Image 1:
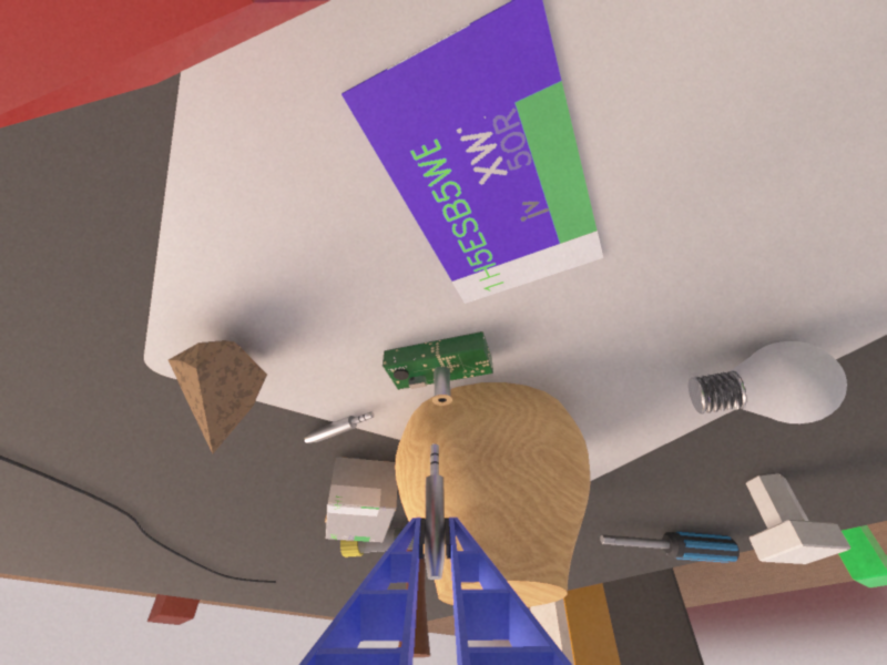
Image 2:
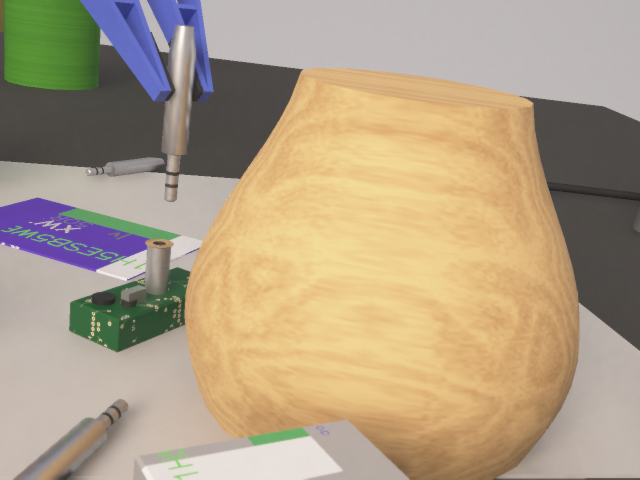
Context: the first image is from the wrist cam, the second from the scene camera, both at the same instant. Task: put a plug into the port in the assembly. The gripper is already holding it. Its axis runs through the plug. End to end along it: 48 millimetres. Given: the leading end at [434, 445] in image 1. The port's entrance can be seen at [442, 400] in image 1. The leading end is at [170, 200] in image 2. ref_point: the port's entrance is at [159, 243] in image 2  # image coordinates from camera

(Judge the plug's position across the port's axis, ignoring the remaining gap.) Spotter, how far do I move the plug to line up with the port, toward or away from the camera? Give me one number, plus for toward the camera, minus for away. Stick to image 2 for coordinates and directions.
-9.2 mm
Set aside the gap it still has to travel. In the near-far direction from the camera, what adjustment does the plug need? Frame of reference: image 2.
Move it farther from the camera.
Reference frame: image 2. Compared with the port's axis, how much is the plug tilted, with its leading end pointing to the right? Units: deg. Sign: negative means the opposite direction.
0
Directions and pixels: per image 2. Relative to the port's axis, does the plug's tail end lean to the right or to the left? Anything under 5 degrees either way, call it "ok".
ok
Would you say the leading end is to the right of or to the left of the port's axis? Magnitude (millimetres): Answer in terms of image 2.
2.2 mm right
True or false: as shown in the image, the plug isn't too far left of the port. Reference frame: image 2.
True
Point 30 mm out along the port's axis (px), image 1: [442, 468]
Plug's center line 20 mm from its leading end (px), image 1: [434, 494]
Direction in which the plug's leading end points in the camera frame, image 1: [-0.01, -0.74, 0.67]
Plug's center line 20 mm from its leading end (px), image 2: [176, 130]
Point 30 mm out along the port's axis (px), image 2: [166, 143]
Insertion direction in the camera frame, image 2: [-0.12, 0.95, 0.29]
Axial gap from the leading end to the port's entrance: 15.8 mm
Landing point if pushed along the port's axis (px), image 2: [166, 253]
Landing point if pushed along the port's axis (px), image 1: [435, 411]
